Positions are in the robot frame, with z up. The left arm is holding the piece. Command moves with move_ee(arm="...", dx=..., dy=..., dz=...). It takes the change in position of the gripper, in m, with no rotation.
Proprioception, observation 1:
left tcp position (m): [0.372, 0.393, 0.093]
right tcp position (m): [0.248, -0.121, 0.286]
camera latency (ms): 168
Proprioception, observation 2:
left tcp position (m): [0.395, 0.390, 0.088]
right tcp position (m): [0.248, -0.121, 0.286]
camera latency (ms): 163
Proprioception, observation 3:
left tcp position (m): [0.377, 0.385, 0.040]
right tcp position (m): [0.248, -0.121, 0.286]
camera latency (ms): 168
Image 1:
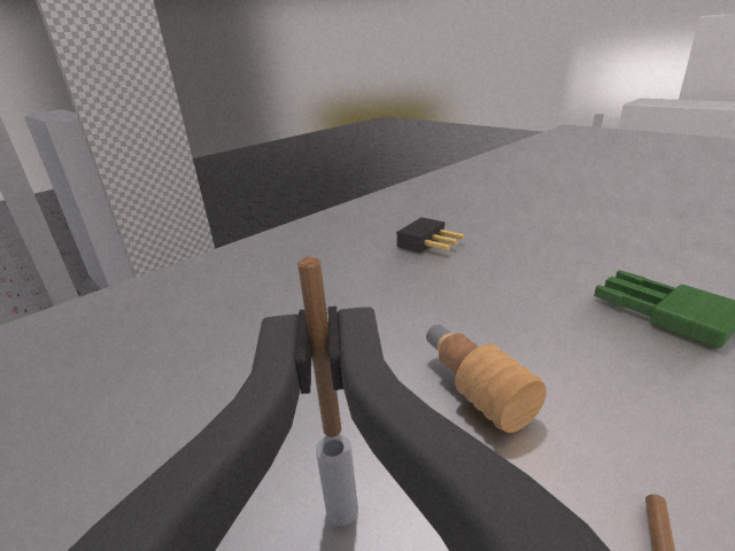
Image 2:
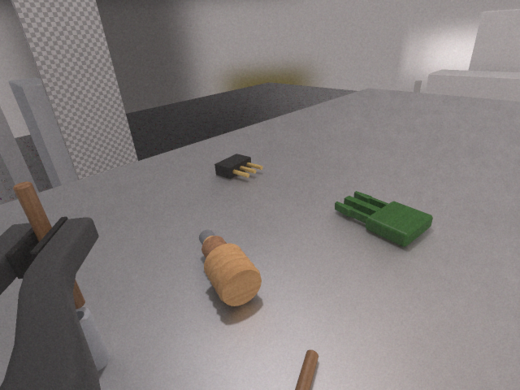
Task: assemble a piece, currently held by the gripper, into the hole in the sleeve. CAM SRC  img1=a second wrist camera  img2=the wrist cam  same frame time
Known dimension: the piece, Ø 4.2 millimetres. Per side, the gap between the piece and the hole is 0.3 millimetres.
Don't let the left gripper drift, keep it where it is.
move_ee(arm="left", dx=0.000, dy=0.000, dz=0.000)
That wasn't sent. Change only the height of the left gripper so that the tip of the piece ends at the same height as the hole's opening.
move_ee(arm="left", dx=0.000, dy=0.000, dz=-0.002)
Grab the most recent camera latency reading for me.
168 ms
